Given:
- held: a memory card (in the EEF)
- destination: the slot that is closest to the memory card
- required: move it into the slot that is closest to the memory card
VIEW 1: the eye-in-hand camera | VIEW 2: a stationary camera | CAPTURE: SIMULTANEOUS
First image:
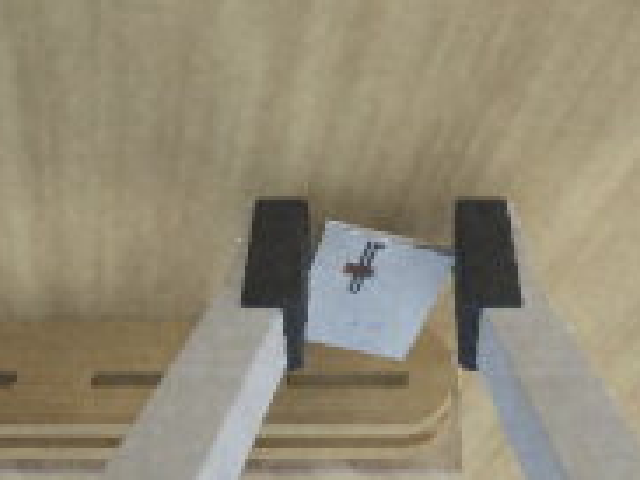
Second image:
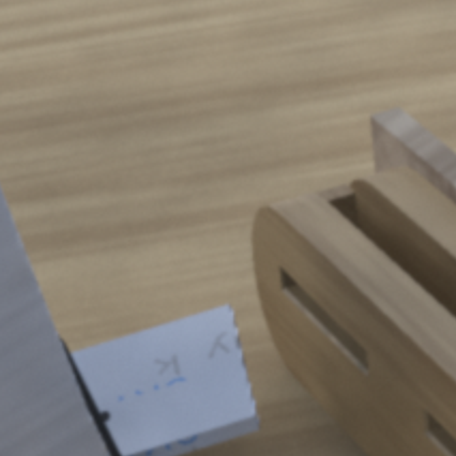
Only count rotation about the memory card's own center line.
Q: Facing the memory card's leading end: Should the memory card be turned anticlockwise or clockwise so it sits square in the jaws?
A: clockwise

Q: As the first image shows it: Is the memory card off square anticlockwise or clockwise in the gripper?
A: clockwise
